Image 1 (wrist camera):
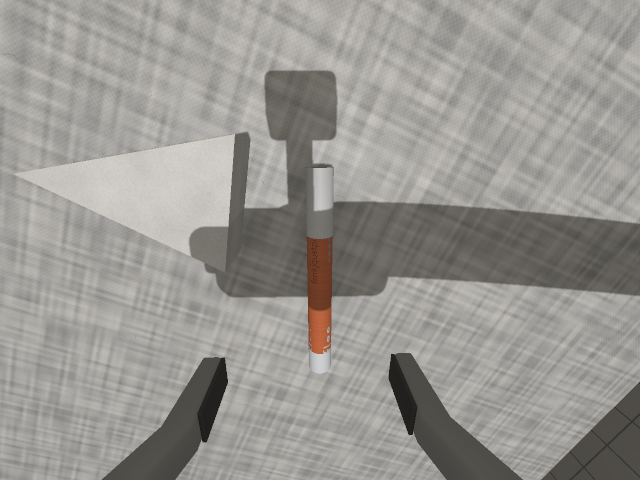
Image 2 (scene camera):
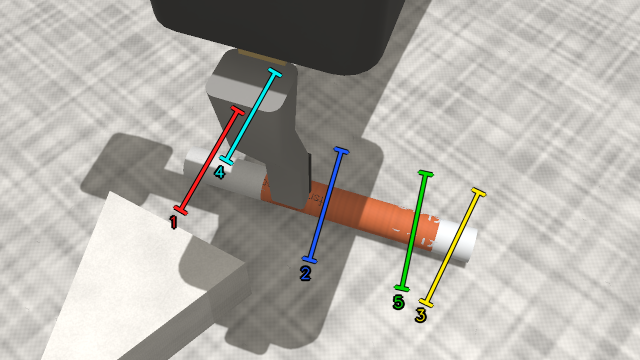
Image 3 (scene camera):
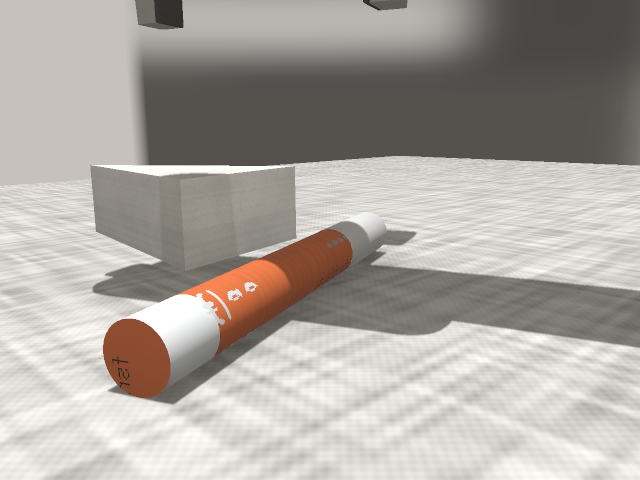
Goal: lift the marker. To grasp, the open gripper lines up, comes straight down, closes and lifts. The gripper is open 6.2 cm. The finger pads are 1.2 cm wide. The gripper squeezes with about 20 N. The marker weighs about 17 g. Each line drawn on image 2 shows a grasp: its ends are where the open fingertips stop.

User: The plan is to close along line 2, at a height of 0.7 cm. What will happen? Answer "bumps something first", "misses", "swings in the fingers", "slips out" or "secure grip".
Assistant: secure grip
